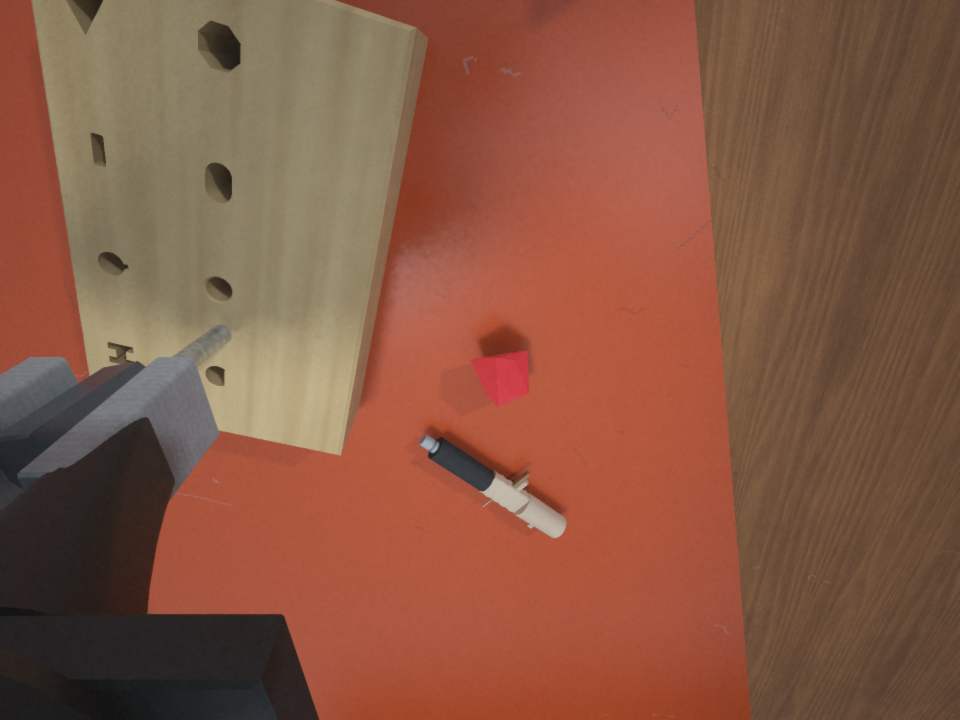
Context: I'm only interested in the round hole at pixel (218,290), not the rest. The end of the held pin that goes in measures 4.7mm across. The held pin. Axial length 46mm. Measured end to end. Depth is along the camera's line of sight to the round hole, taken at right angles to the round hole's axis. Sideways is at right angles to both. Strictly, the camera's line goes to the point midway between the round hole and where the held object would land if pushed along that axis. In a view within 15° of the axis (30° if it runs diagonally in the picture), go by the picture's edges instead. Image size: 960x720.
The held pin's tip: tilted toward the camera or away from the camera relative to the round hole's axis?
toward
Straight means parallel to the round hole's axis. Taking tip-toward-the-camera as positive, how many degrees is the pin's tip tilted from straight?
6 degrees
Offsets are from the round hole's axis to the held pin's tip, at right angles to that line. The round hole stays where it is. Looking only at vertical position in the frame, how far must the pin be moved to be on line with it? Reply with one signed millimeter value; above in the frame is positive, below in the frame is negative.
+7 mm
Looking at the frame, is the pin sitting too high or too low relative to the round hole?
Too low
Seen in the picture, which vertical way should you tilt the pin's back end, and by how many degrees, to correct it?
Down, 4°
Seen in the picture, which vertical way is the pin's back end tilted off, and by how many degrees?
Up, 4°
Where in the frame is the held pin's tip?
[222, 333]
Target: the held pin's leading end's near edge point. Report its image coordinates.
[228, 328]
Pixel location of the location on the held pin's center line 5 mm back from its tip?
[209, 343]
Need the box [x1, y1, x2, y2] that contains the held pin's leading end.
[212, 324, 232, 342]
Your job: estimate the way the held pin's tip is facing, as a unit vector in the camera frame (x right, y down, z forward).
[0.13, -0.50, 0.86]
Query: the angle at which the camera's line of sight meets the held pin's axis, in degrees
44
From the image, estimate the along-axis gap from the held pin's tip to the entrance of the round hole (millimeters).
4
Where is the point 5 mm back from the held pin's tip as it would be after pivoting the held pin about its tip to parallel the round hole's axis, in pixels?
[211, 343]
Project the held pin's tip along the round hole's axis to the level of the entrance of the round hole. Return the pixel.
[230, 326]
